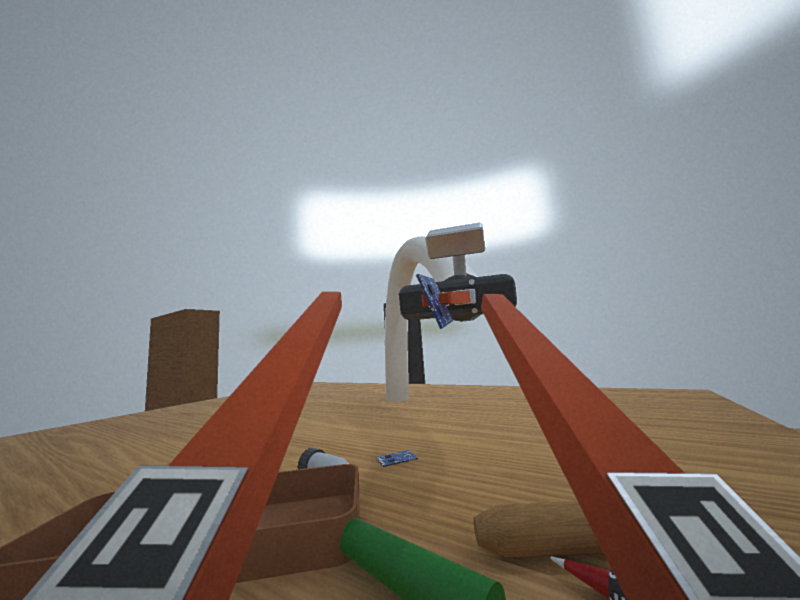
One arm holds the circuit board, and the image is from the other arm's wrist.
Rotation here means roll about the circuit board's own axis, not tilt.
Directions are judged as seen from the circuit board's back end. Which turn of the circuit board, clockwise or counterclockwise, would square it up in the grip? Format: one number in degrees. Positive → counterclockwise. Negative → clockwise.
+18.8
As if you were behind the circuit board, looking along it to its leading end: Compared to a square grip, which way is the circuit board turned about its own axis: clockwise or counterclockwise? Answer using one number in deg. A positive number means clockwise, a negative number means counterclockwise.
+18.8
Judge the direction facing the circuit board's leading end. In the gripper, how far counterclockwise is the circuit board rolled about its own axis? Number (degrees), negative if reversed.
+18.8
